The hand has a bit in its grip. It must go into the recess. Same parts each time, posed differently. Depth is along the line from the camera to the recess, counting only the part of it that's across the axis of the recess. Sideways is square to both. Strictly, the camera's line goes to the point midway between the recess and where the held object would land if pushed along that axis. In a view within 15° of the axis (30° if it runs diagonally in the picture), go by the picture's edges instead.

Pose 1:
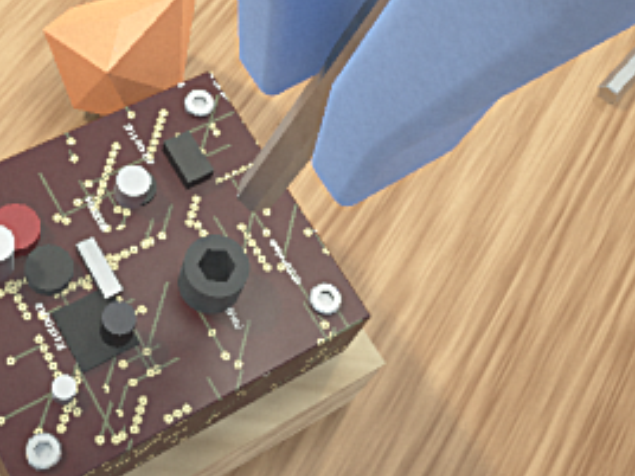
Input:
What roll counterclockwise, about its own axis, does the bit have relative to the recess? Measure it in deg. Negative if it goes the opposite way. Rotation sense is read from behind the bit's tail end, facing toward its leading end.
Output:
17
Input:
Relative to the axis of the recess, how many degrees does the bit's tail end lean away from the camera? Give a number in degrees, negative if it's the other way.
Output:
-5
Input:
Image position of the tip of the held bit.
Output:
[254, 194]
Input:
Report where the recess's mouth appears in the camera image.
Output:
[216, 265]
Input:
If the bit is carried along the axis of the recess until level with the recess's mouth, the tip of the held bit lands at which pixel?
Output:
[225, 266]

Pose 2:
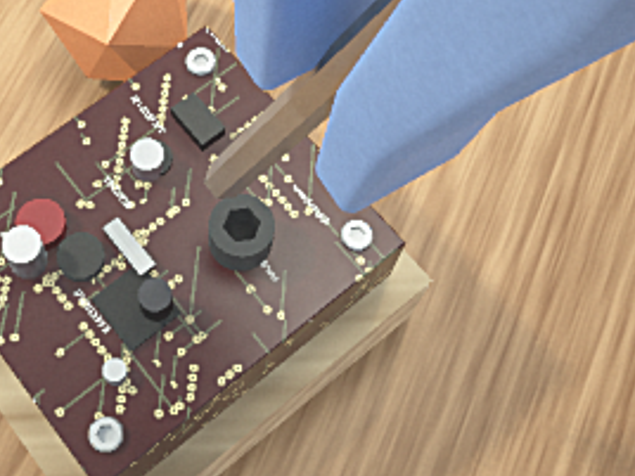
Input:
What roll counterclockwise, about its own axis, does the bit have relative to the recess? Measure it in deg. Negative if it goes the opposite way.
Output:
3
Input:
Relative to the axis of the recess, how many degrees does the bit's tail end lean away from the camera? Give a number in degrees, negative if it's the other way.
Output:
-2
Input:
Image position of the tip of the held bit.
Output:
[222, 181]
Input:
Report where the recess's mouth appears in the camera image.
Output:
[241, 224]
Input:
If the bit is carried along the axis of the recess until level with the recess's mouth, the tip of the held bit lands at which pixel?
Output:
[220, 240]

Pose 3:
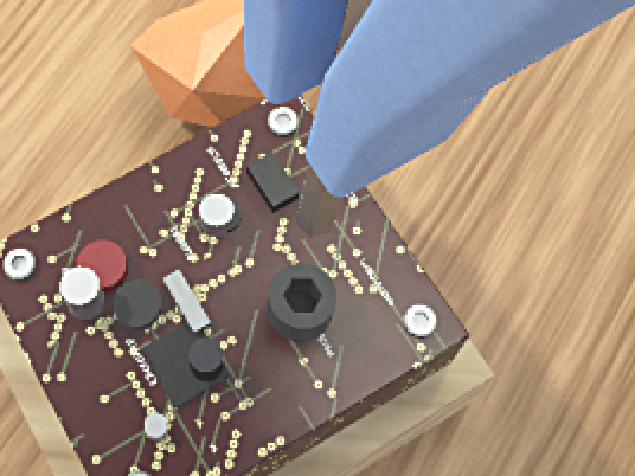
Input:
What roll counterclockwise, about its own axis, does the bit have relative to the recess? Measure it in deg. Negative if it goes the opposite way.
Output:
17
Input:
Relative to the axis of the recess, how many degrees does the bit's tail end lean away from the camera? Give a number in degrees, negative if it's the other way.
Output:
0
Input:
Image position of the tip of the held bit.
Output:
[314, 219]
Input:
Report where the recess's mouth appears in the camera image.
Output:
[302, 295]
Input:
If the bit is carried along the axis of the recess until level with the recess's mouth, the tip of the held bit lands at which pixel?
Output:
[304, 275]

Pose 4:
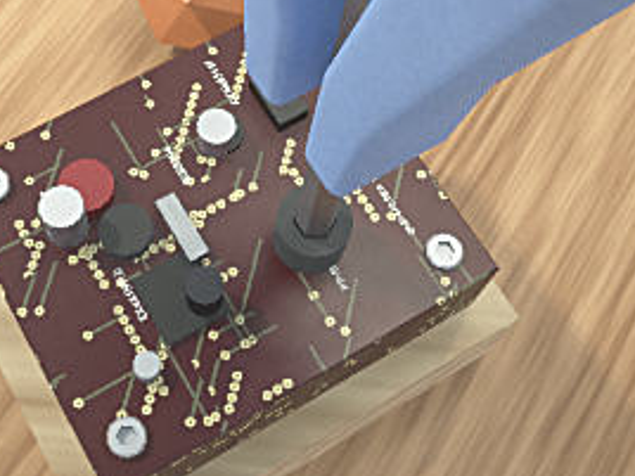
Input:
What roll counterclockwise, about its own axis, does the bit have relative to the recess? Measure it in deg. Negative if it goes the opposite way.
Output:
0
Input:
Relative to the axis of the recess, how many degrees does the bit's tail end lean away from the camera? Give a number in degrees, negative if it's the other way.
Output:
0
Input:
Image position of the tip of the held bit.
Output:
[314, 219]
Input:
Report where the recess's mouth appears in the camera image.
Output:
[314, 219]
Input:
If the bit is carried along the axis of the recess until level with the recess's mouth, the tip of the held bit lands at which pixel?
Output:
[314, 219]

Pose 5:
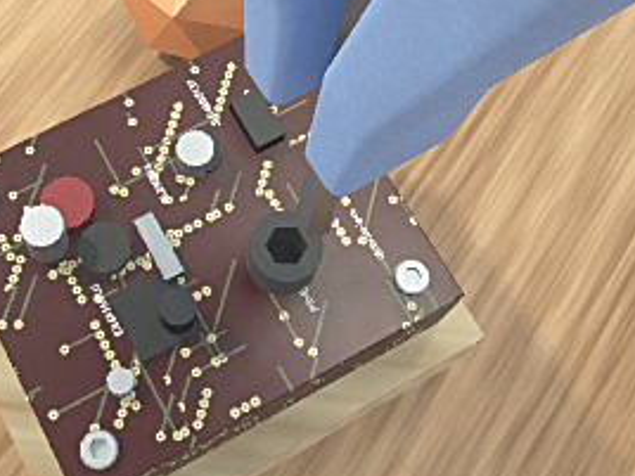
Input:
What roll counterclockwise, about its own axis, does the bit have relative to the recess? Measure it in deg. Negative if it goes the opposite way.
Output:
1
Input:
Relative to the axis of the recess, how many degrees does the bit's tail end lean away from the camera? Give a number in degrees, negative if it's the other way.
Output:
2
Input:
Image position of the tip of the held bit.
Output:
[314, 219]
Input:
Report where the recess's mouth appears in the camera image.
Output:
[286, 245]
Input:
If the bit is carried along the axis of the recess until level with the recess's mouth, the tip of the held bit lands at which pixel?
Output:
[309, 233]

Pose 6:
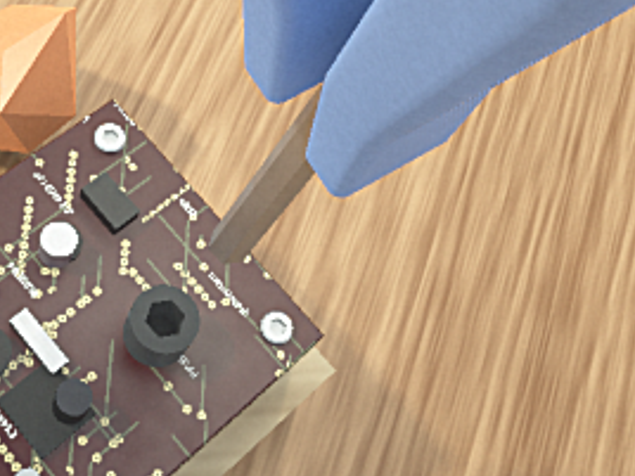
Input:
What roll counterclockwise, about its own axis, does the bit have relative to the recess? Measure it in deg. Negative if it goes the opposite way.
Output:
2
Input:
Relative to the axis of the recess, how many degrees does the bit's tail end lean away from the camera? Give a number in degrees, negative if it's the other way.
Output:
8
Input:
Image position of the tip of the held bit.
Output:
[226, 247]
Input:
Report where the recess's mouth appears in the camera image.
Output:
[165, 318]
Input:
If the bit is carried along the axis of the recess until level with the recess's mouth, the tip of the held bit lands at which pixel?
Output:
[194, 298]
